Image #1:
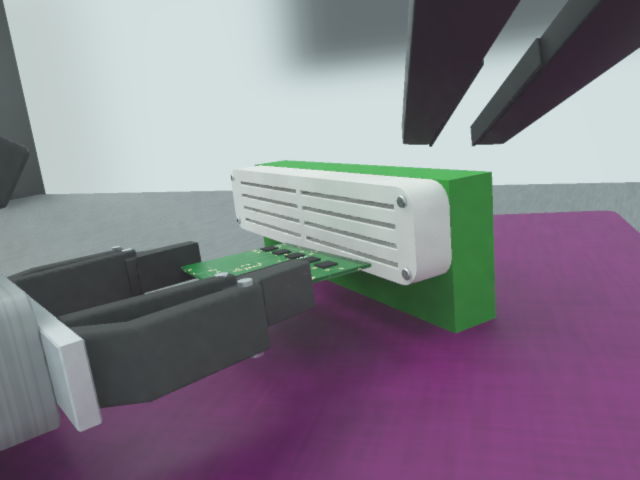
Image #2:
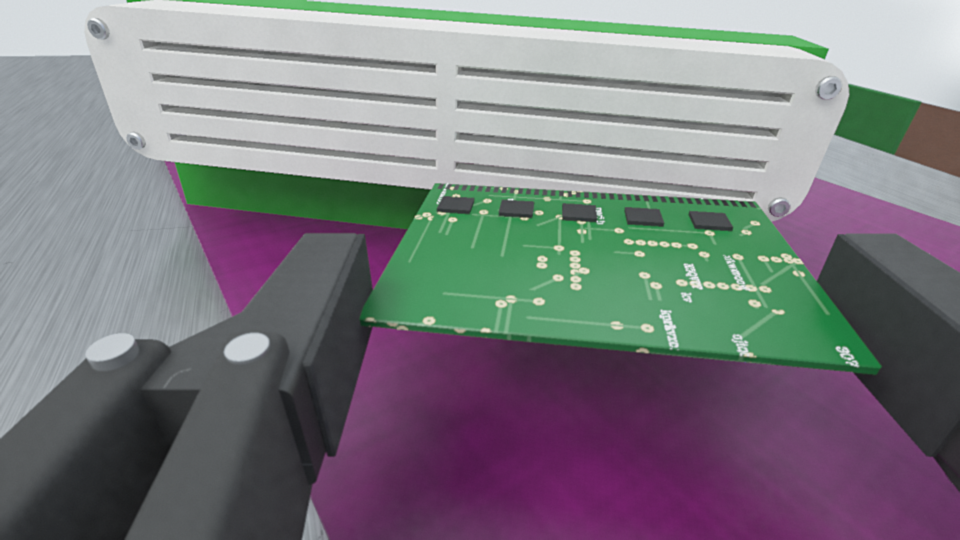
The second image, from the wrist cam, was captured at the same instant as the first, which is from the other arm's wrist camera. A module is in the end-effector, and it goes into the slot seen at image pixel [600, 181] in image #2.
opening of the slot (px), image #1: (345, 250)
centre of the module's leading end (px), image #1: (323, 253)
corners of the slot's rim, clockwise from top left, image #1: (306, 236), (395, 263), (395, 267), (307, 240)
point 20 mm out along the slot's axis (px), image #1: (308, 259)
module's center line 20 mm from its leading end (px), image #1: (285, 262)
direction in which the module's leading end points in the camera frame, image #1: [0.86, -0.20, 0.47]
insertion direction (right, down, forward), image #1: [0.86, -0.20, 0.47]
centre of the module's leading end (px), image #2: (588, 194)
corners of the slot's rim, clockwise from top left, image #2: (460, 163), (750, 192), (747, 199), (460, 170)
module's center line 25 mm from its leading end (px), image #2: (593, 243)
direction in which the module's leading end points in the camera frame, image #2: [0.14, -0.54, 0.83]
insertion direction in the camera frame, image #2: [0.14, -0.54, 0.83]
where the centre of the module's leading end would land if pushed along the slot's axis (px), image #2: (587, 179)
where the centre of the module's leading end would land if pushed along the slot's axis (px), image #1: (341, 248)

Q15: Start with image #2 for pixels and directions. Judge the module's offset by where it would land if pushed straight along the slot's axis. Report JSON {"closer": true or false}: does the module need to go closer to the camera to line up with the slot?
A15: {"closer": false}

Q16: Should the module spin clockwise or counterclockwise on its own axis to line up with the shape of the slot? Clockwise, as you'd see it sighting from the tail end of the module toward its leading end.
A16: clockwise

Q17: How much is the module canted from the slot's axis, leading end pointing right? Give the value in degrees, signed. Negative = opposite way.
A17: 0
